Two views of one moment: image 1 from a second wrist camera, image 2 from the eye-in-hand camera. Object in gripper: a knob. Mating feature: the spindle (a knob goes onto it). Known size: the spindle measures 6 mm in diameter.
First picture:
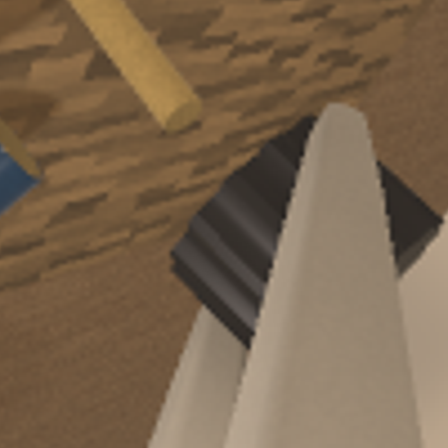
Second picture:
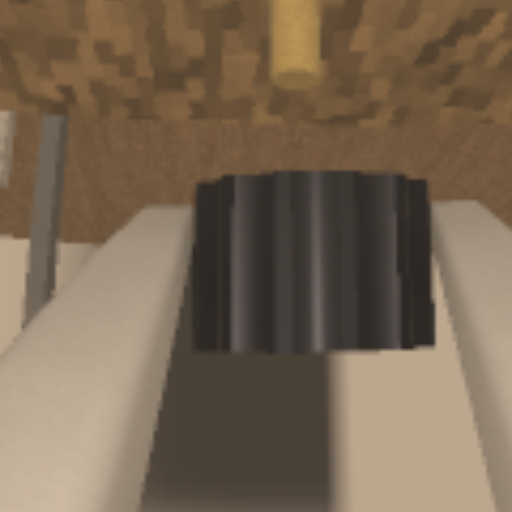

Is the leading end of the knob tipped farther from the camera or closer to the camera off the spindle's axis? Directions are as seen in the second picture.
Closer
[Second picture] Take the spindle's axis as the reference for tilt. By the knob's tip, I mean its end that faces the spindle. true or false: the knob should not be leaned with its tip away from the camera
false
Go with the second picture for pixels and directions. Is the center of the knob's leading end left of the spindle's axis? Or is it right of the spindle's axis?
Right
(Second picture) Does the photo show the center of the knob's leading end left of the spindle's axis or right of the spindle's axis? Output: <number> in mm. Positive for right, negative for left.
1.7
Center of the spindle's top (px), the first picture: [183, 116]
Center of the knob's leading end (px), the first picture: [251, 193]
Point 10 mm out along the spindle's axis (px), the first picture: [230, 174]
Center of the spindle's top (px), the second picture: [295, 80]
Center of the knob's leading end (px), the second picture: [311, 189]
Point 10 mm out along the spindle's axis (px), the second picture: [296, 157]
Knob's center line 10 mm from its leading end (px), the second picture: [312, 274]
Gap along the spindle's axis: 14.3 mm
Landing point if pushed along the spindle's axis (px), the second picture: [309, 77]
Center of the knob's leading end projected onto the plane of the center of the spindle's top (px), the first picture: [183, 108]
